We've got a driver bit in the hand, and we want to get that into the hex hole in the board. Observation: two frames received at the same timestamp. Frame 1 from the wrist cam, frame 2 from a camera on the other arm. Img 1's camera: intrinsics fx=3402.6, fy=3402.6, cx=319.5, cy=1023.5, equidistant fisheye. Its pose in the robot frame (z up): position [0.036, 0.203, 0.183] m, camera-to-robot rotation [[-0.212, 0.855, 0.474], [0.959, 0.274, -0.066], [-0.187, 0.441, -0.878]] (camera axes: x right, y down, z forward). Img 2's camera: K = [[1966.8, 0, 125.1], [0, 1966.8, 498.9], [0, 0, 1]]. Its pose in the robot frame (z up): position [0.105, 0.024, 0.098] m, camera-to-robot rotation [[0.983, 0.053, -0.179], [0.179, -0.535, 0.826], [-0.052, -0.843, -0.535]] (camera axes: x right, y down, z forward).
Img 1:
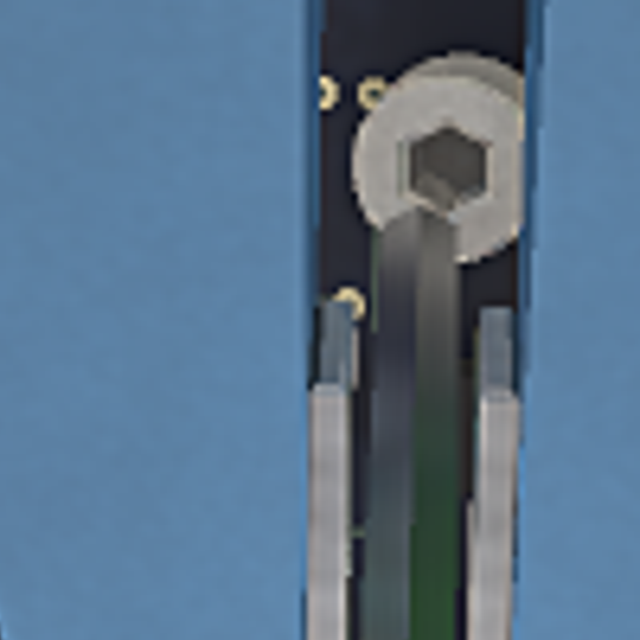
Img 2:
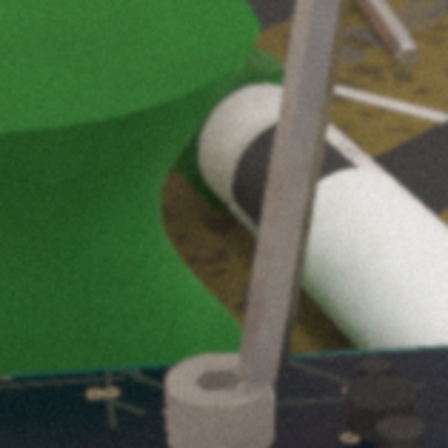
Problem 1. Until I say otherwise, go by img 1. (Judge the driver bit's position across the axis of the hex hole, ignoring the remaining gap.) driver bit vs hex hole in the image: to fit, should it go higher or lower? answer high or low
high
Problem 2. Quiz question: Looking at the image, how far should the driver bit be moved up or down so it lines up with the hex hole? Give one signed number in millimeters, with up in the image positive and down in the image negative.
+4 mm
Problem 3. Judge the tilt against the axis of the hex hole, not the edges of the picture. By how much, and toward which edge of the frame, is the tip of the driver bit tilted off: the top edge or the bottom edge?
11° toward the top edge
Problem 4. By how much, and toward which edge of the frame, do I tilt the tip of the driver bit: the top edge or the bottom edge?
11° toward the bottom edge
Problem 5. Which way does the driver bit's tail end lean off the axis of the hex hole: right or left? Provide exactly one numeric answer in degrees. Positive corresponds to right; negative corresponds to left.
9
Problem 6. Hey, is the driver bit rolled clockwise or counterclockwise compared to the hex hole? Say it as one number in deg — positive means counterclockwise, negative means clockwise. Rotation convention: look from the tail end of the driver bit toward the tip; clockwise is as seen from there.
-3
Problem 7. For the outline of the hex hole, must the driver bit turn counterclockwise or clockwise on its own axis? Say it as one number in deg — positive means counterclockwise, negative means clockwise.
3
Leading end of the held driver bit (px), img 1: (418, 242)
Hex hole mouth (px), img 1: (446, 170)
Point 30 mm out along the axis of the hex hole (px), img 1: (343, 310)
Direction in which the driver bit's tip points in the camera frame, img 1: [0.04, -0.61, 0.79]
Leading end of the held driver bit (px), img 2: (260, 376)
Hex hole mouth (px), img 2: (219, 376)
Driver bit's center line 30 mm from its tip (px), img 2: (314, 57)
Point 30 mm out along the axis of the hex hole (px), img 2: (209, 73)
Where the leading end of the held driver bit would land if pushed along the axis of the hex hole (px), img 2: (260, 381)
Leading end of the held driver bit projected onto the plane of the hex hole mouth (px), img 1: (420, 239)
